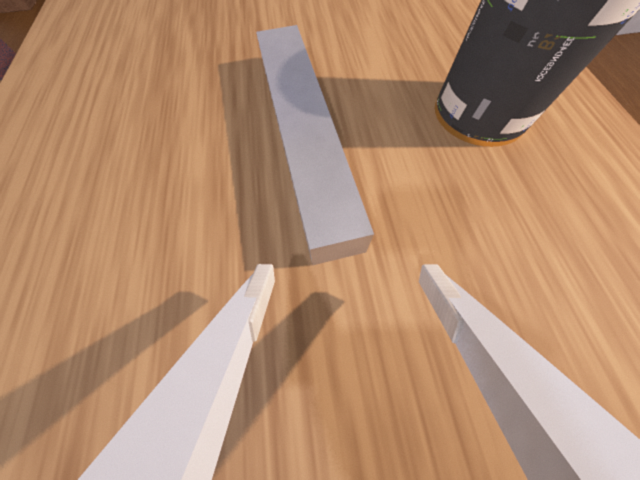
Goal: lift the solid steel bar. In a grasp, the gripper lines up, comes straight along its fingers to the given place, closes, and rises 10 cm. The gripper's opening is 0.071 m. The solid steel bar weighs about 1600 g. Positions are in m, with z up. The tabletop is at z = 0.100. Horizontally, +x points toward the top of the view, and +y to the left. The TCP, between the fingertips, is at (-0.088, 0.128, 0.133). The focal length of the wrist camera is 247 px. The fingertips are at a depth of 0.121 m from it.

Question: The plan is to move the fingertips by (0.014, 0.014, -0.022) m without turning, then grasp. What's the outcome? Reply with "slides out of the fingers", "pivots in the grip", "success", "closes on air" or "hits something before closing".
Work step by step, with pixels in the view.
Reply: Open fingertips: (259, 260) and (379, 260)
Their height above the table: 0.011 m
Way in: clear.
The fingers overlap it by 0.003 m from their tips.
They meet a corner or a slope.
That's too steep for friction to hold.
Answer: slides out of the fingers
